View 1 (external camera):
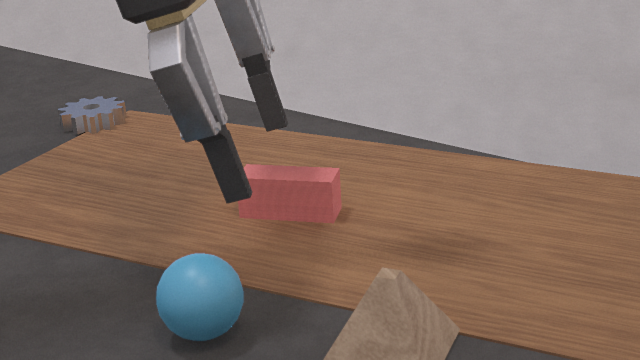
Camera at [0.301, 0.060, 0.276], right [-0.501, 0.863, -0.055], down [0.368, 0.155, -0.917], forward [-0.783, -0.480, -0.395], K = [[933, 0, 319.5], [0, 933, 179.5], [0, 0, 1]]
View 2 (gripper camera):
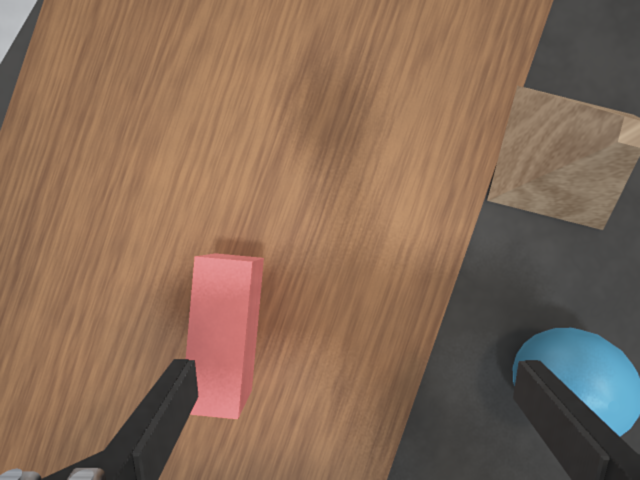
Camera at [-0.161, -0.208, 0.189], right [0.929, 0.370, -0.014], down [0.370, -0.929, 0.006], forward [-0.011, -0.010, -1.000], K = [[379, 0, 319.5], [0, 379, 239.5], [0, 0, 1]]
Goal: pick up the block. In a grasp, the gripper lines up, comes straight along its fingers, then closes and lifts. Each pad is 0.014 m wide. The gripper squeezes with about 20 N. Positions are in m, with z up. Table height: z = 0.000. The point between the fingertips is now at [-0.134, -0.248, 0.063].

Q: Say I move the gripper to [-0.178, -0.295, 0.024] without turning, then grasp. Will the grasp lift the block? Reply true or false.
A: true

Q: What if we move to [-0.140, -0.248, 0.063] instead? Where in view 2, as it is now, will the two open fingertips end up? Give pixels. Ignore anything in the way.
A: [181, 371] and [499, 372]
